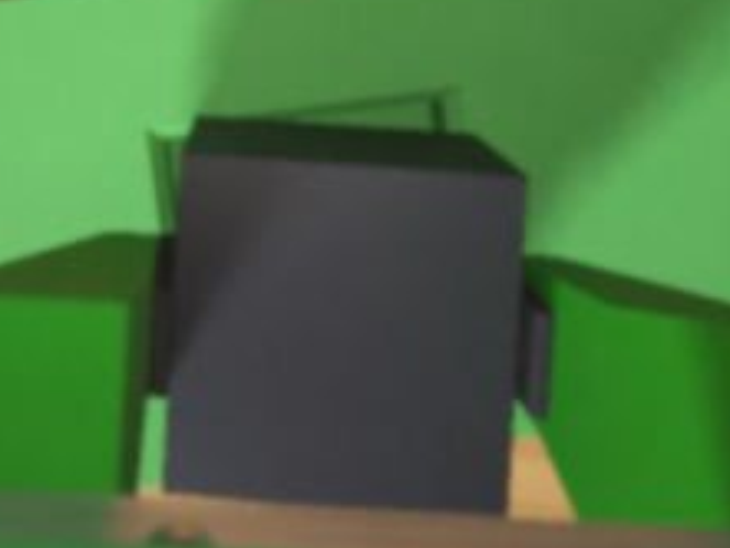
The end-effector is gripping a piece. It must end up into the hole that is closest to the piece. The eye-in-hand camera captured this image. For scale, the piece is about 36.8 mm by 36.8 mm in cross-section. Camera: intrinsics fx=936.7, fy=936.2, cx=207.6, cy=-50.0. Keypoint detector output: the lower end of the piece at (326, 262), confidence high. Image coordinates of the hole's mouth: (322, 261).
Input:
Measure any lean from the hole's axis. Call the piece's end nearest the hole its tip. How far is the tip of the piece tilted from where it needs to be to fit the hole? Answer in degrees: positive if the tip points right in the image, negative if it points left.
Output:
+2°
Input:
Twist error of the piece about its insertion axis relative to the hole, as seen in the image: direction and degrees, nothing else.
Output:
clockwise 11°
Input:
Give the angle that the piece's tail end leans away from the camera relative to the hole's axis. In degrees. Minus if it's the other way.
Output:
-4
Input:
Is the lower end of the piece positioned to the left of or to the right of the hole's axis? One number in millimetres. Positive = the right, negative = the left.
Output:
0
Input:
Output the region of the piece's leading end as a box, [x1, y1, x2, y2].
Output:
[179, 114, 474, 413]
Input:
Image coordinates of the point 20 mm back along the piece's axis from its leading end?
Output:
(339, 320)
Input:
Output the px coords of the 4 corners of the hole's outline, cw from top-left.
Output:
(162, 140), (446, 102), (481, 381), (200, 418)
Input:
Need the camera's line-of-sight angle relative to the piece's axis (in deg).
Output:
18°
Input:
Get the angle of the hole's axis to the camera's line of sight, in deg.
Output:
22°
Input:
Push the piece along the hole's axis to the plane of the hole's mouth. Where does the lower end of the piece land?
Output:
(324, 256)
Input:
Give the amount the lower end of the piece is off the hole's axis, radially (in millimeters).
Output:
1 mm
